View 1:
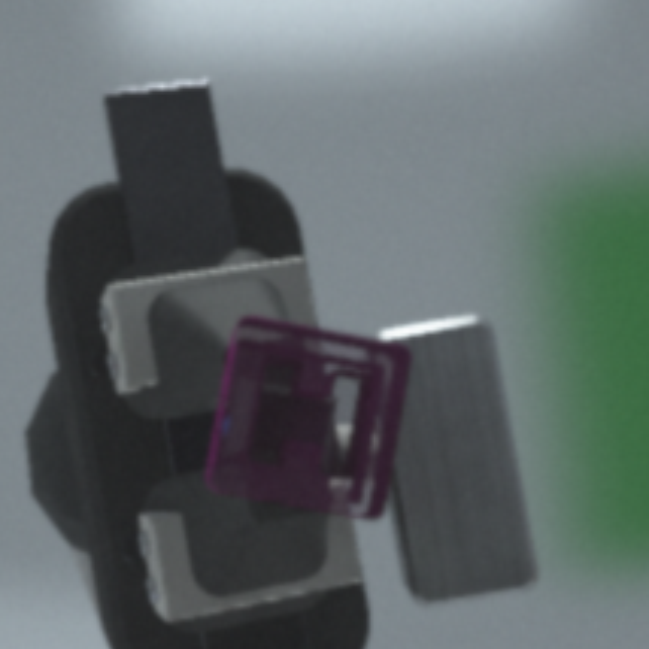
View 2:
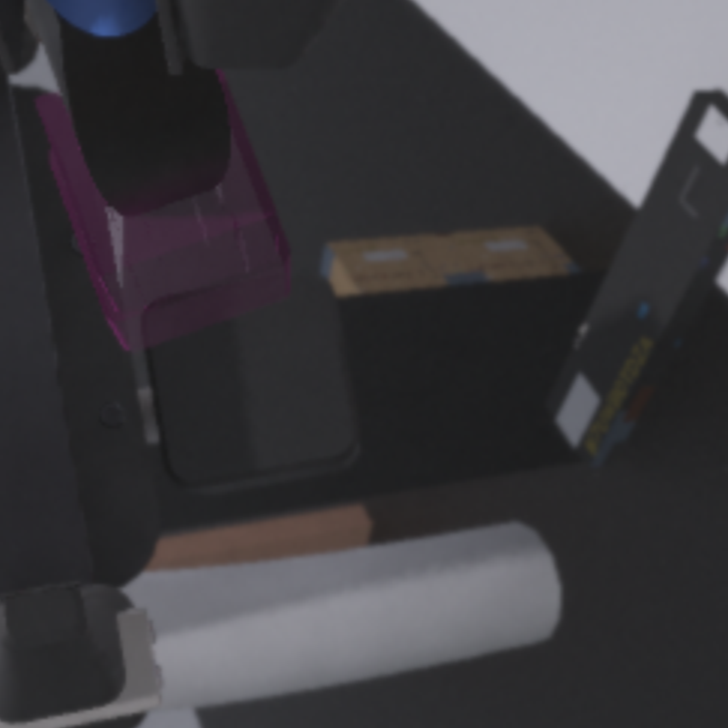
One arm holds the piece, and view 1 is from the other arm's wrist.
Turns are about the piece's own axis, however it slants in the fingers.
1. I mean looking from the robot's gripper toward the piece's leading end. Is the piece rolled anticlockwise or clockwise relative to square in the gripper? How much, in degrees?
Anticlockwise, 21 degrees
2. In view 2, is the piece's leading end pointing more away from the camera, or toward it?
Away
